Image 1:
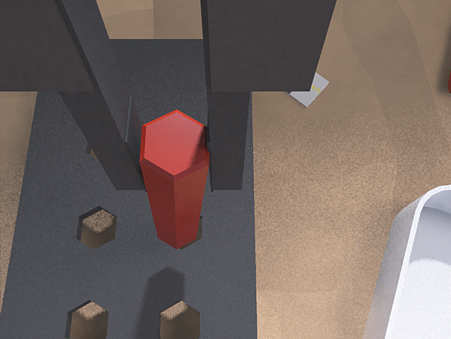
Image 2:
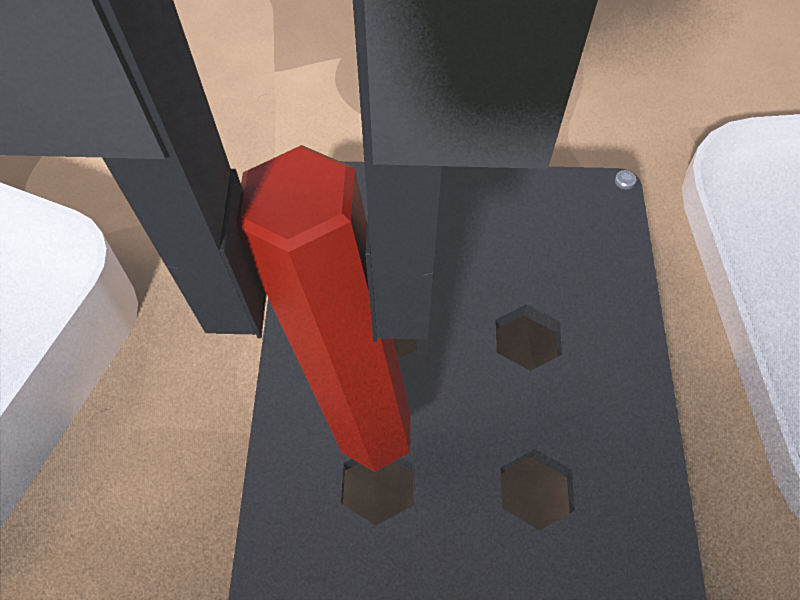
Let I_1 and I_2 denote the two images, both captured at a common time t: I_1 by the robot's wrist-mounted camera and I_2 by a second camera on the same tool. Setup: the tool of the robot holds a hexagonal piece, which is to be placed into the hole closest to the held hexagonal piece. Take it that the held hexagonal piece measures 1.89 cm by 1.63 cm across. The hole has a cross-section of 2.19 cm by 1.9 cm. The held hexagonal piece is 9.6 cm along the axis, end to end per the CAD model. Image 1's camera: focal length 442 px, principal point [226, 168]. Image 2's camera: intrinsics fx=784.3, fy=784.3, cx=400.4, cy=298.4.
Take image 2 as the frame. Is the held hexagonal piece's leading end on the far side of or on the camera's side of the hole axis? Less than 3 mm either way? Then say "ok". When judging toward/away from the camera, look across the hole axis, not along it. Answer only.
far side
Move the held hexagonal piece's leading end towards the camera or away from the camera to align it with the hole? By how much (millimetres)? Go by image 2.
5 mm towards
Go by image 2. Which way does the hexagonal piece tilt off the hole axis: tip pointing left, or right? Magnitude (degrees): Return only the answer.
6 degrees right
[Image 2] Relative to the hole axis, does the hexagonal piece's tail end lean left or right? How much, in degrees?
6 degrees left
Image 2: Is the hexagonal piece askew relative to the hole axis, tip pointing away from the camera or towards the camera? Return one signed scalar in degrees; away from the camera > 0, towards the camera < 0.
-1
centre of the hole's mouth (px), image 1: [182, 227]
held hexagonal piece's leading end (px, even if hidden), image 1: [177, 228]
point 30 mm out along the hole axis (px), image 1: [176, 211]
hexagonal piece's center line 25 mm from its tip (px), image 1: [177, 214]
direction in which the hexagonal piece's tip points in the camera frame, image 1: [-0.10, 0.34, 0.94]
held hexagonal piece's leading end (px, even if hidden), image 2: [377, 435]
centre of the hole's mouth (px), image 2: [378, 483]
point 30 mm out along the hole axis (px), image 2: [375, 445]
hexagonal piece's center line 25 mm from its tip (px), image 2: [363, 394]
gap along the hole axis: 22 mm
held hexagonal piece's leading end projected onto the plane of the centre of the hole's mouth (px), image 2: [379, 464]
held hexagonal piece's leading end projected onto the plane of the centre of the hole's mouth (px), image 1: [182, 238]
